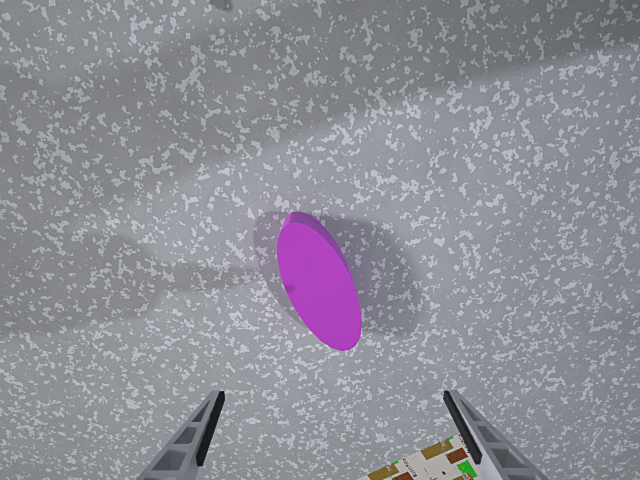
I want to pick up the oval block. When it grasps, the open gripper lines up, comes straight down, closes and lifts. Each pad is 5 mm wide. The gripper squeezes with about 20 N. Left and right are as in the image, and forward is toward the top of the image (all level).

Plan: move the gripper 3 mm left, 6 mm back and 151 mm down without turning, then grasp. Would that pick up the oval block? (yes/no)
yes
